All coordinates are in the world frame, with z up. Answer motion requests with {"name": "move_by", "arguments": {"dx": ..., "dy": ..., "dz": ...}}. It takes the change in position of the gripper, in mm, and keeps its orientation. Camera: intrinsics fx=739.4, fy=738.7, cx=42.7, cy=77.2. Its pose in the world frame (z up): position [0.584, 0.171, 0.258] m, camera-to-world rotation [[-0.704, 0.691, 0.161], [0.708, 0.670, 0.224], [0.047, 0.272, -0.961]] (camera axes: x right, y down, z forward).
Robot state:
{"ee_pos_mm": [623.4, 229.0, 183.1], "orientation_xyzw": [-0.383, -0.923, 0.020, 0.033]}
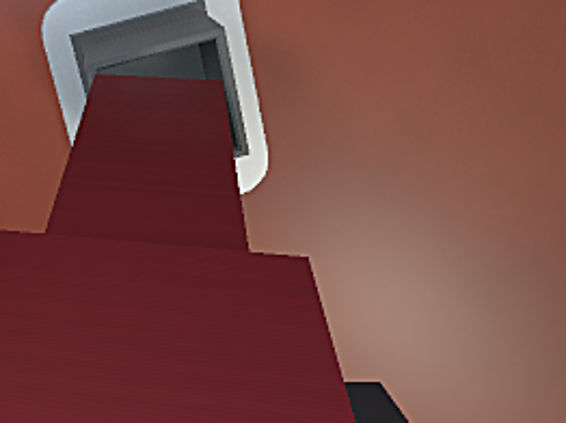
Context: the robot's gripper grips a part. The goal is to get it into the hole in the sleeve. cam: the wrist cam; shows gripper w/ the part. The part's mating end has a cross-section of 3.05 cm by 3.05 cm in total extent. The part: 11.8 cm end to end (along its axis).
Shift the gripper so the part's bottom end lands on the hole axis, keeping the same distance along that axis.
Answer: {"name": "move_by", "arguments": {"dx": -5.7, "dy": 5.2, "dz": 0.0}}
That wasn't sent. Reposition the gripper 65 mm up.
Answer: {"name": "move_by", "arguments": {"dx": 0.0, "dy": 0.0, "dz": 65.0}}
